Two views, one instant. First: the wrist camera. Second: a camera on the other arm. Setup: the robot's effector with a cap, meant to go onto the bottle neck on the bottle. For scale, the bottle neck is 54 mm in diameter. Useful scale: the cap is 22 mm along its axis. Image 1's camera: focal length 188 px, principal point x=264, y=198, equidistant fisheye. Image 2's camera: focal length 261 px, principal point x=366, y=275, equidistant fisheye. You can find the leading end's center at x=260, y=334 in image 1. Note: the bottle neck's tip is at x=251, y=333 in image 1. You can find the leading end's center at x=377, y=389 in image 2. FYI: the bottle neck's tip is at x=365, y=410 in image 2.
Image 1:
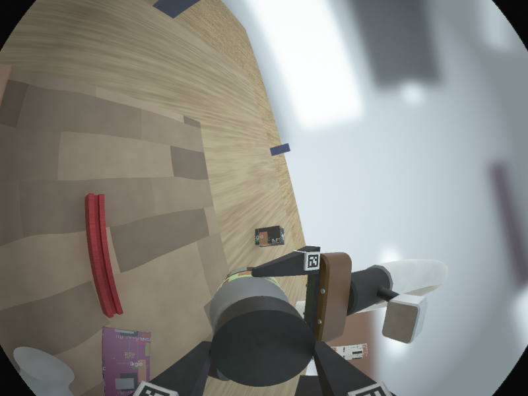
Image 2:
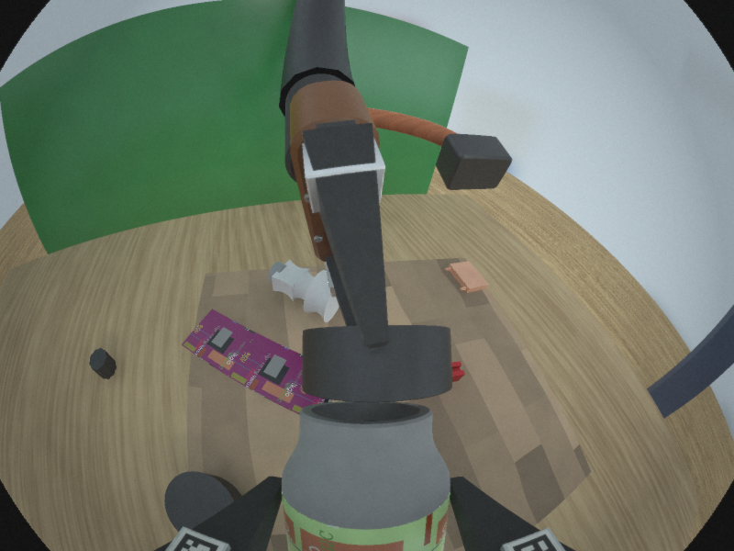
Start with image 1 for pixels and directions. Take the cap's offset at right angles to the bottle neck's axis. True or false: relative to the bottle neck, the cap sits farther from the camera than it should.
False
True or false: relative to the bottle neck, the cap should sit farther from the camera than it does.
True
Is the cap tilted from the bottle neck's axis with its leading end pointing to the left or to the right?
left
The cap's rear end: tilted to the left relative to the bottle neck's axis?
no
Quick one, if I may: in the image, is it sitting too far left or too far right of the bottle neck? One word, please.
right
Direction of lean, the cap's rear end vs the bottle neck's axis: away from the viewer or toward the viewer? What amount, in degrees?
away, 1°
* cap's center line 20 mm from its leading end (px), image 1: x=263, y=351
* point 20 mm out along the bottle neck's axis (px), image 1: x=251, y=348
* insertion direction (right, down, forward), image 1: [-0.08, 0.19, 0.98]
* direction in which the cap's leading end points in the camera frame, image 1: [-0.11, 0.18, 0.98]
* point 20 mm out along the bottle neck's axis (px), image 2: x=365, y=362
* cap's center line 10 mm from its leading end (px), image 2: x=376, y=364
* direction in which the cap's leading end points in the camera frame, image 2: [0.01, 0.96, -0.30]
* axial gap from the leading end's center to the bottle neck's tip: 9.5 mm
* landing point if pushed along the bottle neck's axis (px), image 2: x=377, y=412
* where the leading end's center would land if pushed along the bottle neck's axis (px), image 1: x=259, y=328
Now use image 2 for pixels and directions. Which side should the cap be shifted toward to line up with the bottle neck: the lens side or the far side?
the far side
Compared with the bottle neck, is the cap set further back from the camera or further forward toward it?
Further forward
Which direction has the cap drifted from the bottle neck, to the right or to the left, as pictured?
It has drifted to the right.
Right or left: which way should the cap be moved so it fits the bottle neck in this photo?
left
